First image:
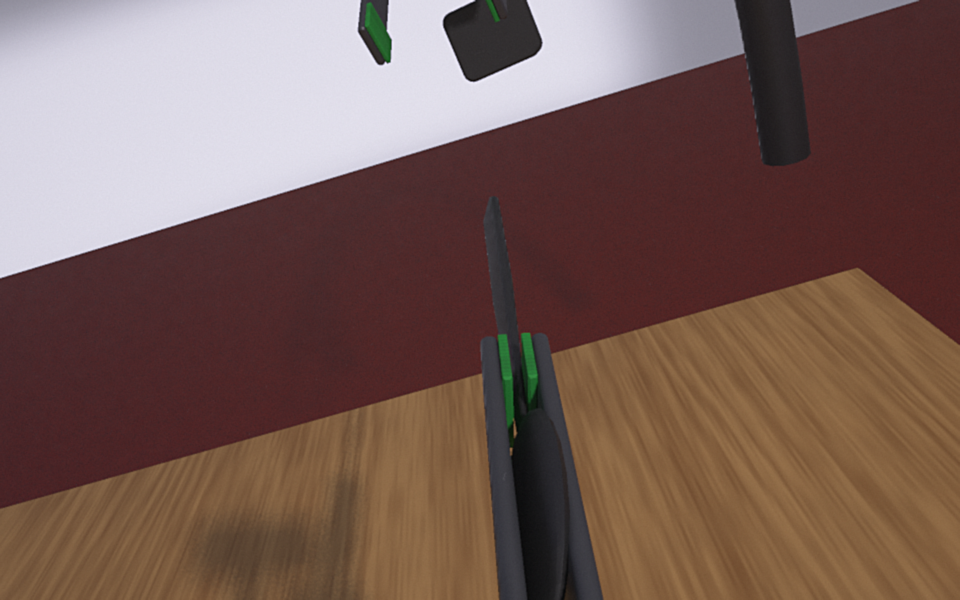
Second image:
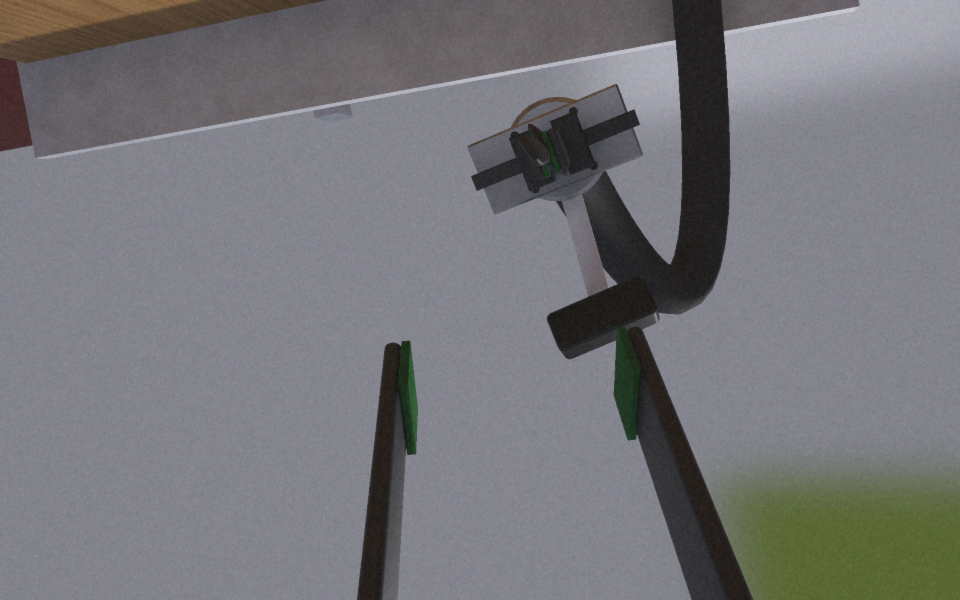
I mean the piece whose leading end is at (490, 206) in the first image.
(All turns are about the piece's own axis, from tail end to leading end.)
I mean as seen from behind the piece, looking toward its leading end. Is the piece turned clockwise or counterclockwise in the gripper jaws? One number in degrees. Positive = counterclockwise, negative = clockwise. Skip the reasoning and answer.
-15
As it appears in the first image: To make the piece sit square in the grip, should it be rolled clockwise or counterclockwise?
counterclockwise
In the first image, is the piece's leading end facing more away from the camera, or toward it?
away
